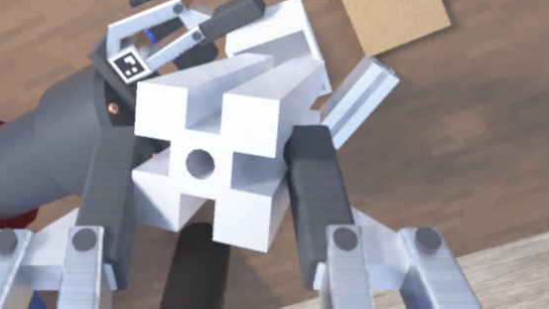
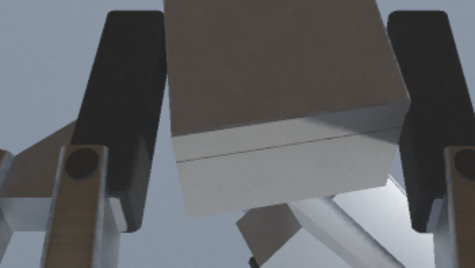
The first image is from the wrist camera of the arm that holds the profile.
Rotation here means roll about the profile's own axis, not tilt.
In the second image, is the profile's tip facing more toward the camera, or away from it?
toward
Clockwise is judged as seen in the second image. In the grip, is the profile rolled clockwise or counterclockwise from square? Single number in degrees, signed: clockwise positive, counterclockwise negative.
-5
